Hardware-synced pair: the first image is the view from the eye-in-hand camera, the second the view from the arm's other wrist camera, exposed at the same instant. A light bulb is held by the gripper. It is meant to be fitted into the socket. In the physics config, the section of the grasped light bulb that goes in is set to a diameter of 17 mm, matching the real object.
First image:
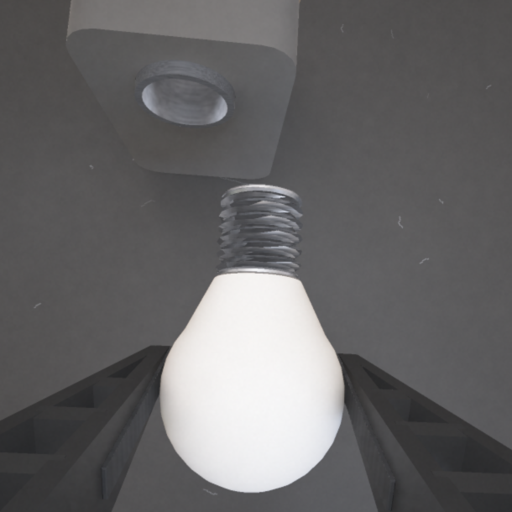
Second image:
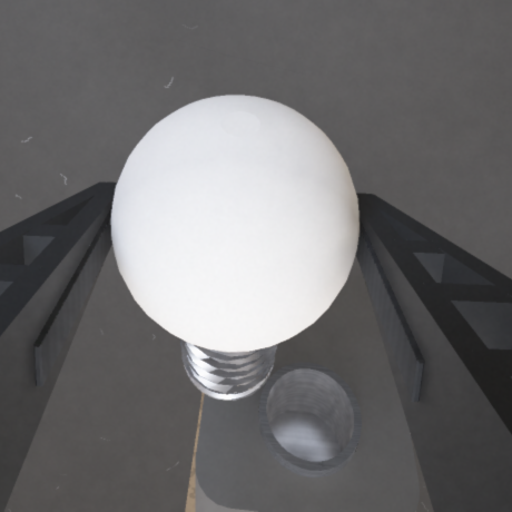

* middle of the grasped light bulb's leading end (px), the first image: [261, 199]
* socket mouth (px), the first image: [185, 104]
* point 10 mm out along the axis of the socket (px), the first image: [181, 149]
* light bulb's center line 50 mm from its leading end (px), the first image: [248, 462]
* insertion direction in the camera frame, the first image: [0.05, -0.99, 0.12]
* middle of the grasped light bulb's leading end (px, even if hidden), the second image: [228, 353]
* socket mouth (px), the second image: [310, 411]
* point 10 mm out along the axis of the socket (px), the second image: [316, 384]
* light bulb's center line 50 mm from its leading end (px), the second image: [239, 147]
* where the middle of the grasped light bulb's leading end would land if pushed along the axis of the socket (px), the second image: [225, 409]
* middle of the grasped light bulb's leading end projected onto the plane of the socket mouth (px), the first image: [266, 108]

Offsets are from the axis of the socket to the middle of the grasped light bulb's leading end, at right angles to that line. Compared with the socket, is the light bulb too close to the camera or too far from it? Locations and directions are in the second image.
Too close

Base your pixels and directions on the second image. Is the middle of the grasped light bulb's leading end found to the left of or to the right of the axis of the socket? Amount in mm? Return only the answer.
left, 16.8 mm

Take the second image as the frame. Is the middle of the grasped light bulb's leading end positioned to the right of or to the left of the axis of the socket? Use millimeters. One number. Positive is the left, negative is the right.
16.8

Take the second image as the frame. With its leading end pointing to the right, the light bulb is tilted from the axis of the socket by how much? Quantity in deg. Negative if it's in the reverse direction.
-0.4

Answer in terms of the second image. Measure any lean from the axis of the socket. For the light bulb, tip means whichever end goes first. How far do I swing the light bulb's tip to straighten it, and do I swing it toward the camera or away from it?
4.0°, toward the camera

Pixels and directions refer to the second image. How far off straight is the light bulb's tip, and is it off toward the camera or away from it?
4.0°, away from the camera
